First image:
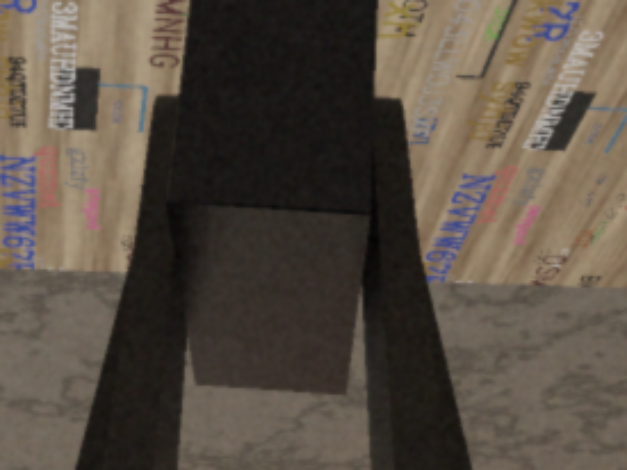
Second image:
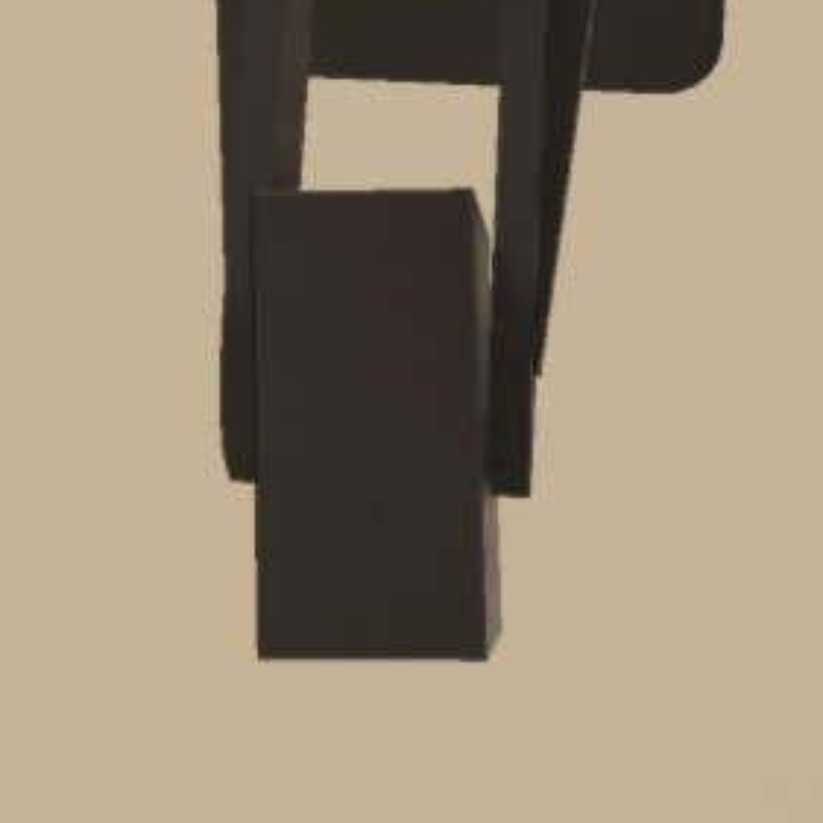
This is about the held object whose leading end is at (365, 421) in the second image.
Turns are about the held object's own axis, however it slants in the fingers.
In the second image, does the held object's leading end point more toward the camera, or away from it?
toward
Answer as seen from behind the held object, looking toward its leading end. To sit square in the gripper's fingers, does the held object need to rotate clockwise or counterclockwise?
counterclockwise
